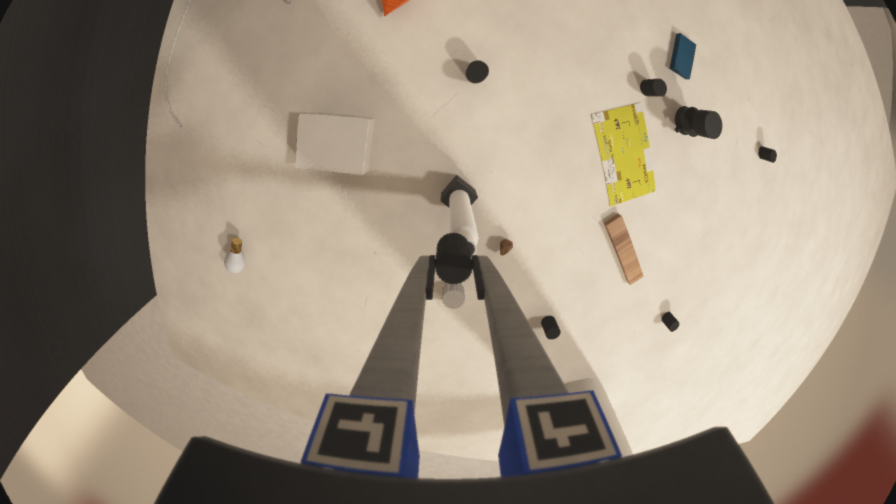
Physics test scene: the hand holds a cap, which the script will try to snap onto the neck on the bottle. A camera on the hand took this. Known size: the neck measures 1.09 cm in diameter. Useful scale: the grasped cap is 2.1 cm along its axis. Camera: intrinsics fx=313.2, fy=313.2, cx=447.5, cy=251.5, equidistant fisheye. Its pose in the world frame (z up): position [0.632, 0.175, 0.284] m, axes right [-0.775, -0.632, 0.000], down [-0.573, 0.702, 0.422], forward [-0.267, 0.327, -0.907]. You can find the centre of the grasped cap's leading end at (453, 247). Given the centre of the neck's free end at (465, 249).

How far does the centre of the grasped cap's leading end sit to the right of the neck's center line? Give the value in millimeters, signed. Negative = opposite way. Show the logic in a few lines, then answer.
Leading end at (453, 247), neck at (465, 249)
Gap along the axis ≈ 0.1 mm
Pushed straight on, it lands at (453, 247)
Its miss has a component of 12.2 px to the left
Scale that way ≈ 2.08 px/mm
Offset = 12.2 / 2.08 = 5.9 mm
Answer: -5.9

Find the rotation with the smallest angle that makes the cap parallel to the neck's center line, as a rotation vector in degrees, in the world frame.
[0, 0, 0]

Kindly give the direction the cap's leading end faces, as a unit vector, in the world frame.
[0.00, 0.00, -1.00]

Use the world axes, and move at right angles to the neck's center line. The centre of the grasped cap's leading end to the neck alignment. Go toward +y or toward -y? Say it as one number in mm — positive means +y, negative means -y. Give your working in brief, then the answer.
Move to the right ≈ 5.9 mm, along [-0.72, -0.70, 0.00]
Move away from the viewer ≈ 1.4 mm, along [-0.70, 0.72, 0.00]
y: 5.9 × -0.7 + 1.4 × 0.72 = -3.1 mm
Answer: -3.1

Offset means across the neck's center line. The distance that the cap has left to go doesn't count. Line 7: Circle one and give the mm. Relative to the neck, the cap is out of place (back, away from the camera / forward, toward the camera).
Forward, toward the camera, 1.4 mm

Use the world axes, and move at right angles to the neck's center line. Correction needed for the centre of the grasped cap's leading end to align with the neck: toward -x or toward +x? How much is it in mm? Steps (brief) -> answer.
Move to the right ≈ 5.9 mm, along [-0.72, -0.70, 0.00]
Move away from the viewer ≈ 1.4 mm, along [-0.70, 0.72, 0.00]
x: 5.9 × -0.72 + 1.4 × -0.7 = -5.2 mm
Answer: -x, 5.2 mm

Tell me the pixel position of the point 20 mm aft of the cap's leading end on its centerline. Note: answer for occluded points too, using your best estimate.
(453, 267)

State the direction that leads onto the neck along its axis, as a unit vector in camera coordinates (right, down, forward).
[0.00, -0.42, 0.91]

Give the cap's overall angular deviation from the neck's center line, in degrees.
0°
